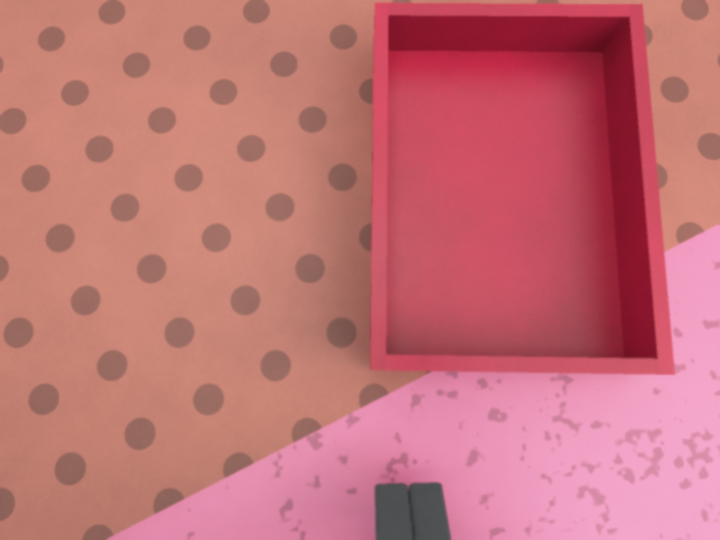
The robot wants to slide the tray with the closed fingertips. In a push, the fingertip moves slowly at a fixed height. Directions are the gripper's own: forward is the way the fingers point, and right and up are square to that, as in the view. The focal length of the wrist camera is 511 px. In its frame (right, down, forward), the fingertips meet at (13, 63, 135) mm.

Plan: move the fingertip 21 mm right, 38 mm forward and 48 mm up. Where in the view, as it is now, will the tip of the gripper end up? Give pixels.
(473, 276)

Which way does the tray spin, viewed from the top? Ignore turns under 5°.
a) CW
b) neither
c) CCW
b

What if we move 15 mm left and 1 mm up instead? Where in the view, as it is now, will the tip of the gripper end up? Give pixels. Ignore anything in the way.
(350, 507)
